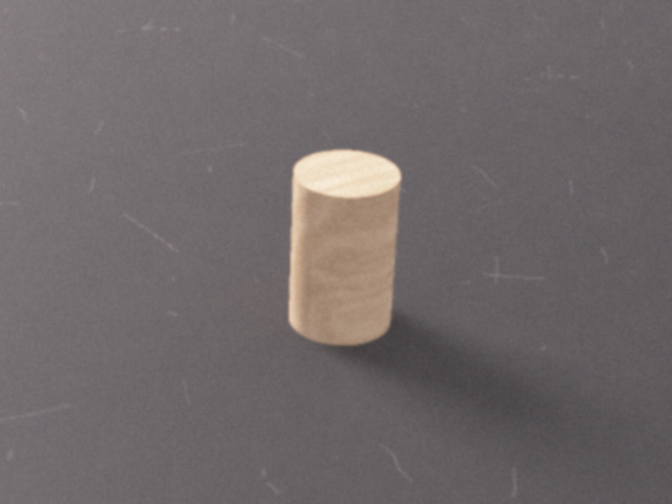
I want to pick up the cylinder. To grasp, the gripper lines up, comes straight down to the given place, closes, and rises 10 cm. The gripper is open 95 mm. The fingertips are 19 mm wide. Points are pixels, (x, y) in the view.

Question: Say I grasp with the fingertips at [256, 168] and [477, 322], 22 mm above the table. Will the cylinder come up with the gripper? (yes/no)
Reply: yes
